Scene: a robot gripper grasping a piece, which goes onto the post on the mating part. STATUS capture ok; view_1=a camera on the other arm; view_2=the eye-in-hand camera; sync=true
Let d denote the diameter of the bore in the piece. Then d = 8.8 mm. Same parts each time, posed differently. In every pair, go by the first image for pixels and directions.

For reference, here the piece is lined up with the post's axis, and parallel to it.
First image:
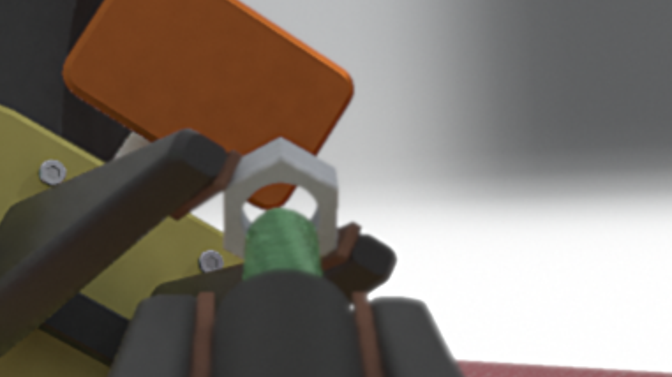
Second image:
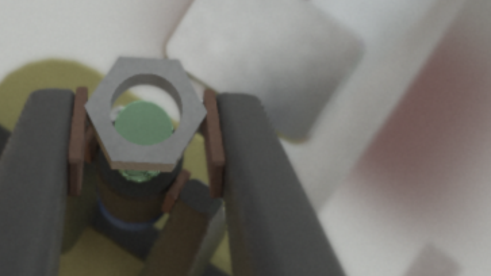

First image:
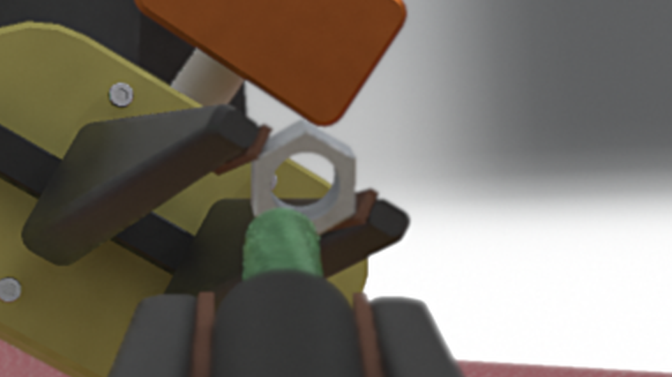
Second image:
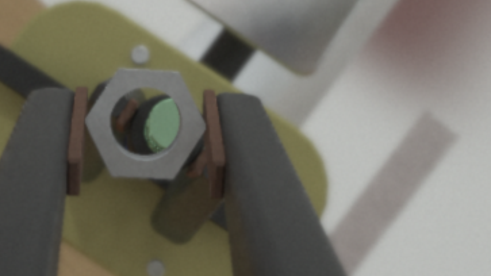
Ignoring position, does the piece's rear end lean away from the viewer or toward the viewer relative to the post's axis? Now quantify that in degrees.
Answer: away, 6 degrees
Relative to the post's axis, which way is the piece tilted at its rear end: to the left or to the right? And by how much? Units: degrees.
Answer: left, 4 degrees
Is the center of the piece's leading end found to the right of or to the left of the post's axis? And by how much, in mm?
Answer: right, 3 mm
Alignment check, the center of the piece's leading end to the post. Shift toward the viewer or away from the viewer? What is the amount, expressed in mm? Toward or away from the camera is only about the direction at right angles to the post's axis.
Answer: toward, 4 mm
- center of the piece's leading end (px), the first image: (305, 187)
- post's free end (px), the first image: (281, 240)
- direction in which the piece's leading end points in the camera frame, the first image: [0.13, 0.23, -0.96]

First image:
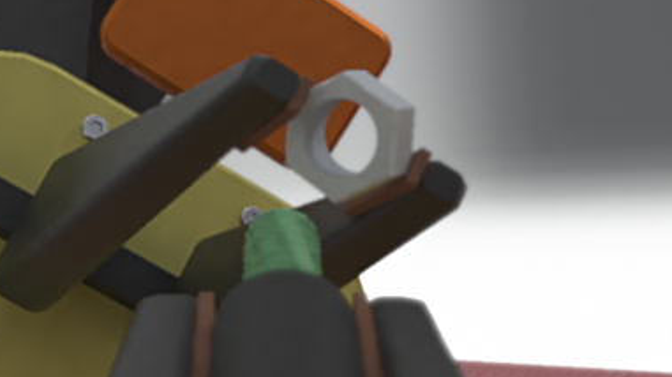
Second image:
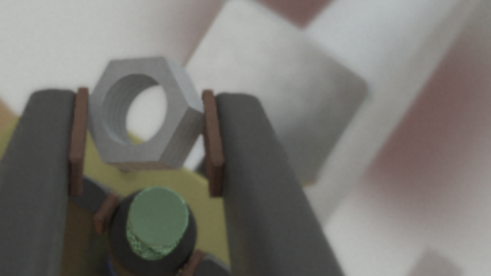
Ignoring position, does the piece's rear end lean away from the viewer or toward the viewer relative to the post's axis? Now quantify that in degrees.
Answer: away, 17 degrees
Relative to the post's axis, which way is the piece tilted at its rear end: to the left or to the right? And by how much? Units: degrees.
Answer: right, 22 degrees
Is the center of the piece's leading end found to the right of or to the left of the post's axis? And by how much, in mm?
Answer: right, 7 mm
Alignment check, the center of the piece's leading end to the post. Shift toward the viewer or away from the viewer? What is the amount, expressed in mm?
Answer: away, 8 mm
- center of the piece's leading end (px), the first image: (339, 137)
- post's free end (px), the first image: (281, 240)
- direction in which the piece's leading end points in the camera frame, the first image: [-0.35, 0.07, -0.94]
